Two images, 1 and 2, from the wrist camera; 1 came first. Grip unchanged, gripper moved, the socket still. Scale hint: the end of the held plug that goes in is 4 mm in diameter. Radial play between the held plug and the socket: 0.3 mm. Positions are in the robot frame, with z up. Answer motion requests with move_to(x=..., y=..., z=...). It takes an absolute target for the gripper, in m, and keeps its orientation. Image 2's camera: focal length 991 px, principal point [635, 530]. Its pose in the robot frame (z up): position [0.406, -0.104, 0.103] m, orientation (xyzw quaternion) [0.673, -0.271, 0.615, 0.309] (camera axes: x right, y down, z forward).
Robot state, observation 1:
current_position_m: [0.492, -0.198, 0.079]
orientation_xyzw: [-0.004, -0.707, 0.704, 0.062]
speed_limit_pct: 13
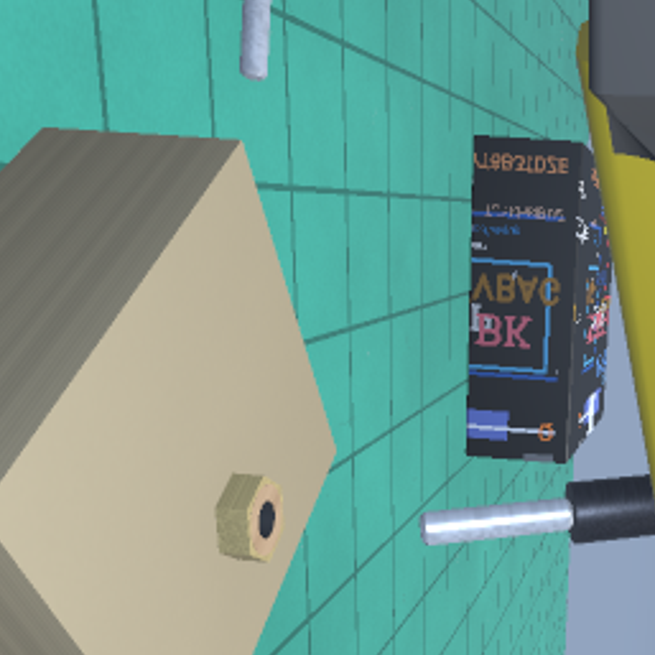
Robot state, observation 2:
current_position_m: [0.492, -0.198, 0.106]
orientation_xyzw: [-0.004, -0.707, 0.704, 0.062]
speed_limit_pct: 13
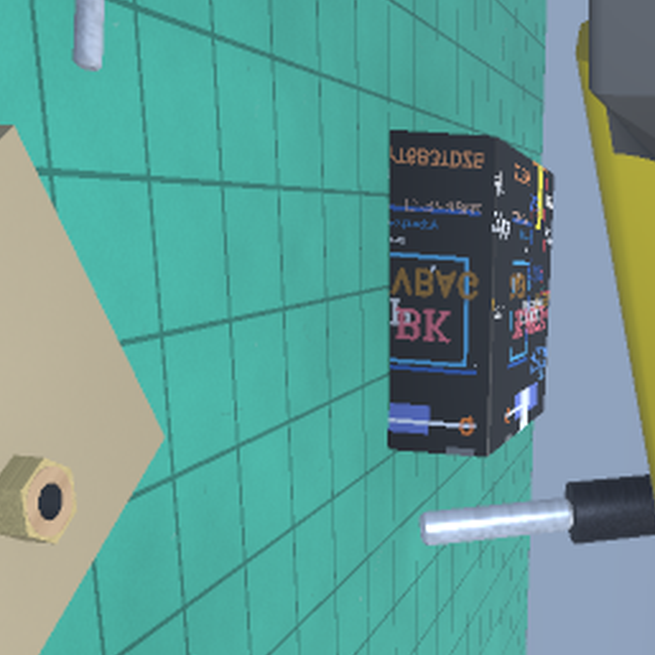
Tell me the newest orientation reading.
[-0.004, -0.707, 0.704, 0.062]

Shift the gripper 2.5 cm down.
move_to(x=0.492, y=-0.198, z=0.081)

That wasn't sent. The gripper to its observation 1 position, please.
move_to(x=0.492, y=-0.198, z=0.079)
